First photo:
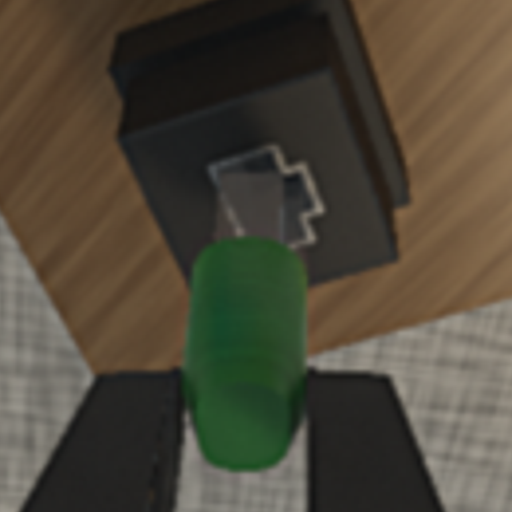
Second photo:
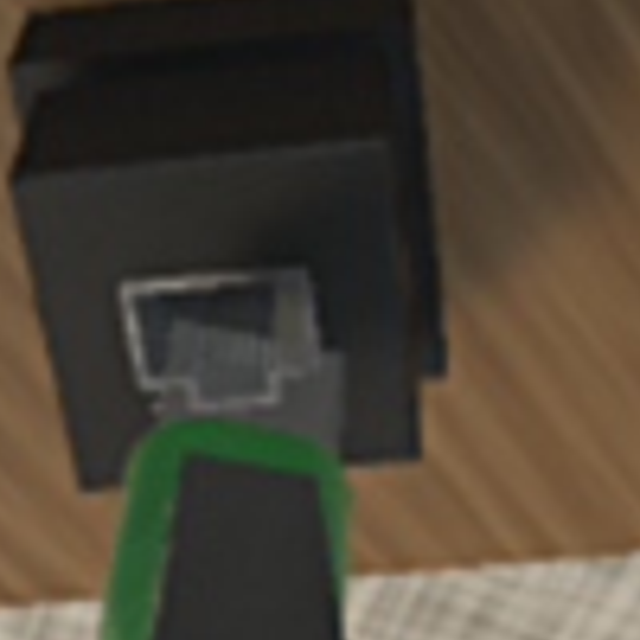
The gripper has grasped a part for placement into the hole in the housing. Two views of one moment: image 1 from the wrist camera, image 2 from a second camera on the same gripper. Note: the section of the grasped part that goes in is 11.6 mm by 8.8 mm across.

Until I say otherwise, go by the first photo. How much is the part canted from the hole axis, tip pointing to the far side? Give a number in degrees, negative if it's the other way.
0

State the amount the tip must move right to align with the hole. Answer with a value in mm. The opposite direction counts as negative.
1

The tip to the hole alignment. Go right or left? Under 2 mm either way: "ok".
ok

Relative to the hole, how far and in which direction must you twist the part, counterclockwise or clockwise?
Twist it 19° counterclockwise.

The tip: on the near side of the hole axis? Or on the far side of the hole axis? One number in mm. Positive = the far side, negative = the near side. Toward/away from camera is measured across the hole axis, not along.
-2

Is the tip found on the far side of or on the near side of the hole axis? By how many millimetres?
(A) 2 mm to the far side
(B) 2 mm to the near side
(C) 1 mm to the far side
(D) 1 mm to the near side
B
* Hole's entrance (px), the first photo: (262, 204)
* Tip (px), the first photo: (253, 218)
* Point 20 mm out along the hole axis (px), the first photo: (258, 300)
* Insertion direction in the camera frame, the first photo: [-0.01, -0.64, 0.77]
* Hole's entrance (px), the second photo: (222, 328)
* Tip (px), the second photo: (250, 377)
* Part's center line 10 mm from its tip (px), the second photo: (241, 454)
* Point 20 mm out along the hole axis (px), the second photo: (200, 478)
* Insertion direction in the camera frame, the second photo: [0.03, -0.62, 0.79]
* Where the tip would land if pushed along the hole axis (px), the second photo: (256, 326)
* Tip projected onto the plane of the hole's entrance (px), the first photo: (255, 186)
